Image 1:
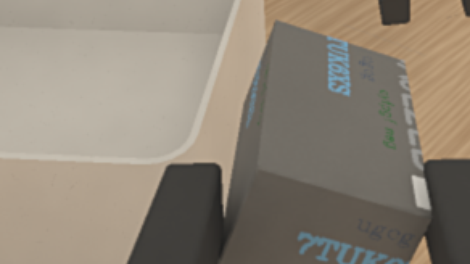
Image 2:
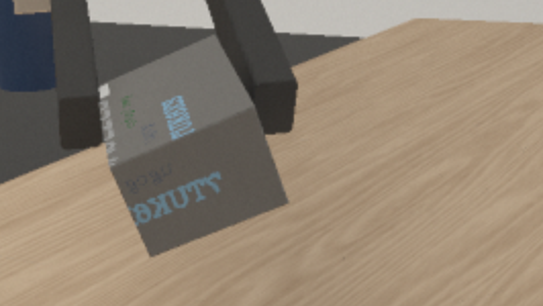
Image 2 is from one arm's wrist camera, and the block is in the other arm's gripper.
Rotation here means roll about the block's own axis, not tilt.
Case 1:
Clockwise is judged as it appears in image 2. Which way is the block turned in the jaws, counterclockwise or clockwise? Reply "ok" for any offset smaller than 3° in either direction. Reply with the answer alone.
Counterclockwise
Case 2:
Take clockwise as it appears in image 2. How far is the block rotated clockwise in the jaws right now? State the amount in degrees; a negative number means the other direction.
-20.5
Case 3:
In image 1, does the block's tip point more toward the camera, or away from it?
Away
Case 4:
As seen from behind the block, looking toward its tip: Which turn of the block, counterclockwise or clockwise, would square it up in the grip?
Counterclockwise
